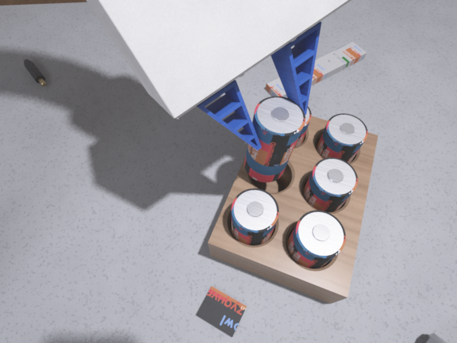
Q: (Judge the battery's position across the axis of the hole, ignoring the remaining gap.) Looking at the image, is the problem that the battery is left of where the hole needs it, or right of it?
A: It's left of it.
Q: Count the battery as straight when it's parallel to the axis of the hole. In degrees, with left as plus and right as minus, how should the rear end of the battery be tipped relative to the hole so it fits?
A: +4°
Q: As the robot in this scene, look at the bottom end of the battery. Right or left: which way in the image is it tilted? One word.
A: left
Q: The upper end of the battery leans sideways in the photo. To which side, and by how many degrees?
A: Right, 4°
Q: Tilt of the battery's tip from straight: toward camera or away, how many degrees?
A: Toward, 2°
